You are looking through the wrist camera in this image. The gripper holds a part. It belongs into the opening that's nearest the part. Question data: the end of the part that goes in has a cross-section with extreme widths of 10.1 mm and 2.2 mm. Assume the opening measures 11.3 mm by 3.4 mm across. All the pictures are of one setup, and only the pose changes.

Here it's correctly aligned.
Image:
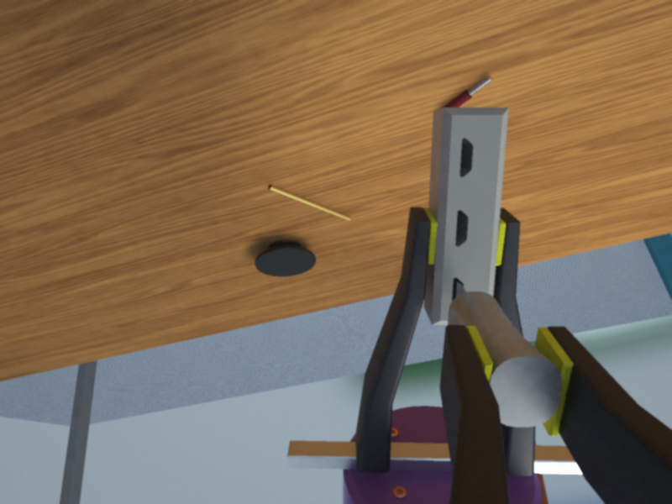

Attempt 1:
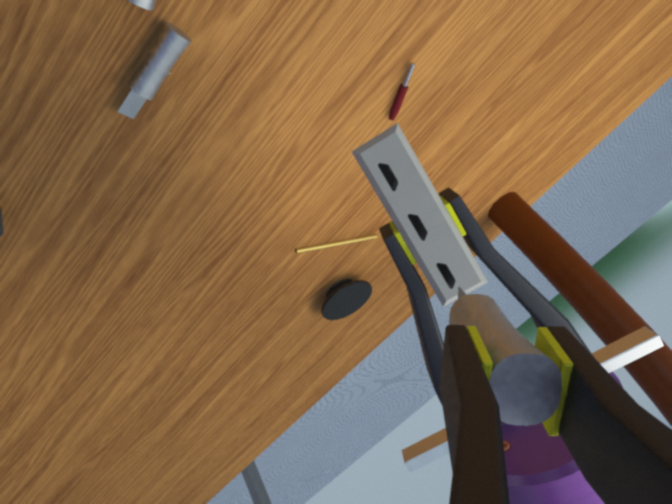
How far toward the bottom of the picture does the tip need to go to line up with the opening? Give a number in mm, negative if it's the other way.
-1
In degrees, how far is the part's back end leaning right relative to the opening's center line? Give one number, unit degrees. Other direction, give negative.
0
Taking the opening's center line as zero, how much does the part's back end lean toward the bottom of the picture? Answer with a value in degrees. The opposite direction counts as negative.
0
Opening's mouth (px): (447, 274)
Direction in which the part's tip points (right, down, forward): [0.04, -0.20, 0.98]
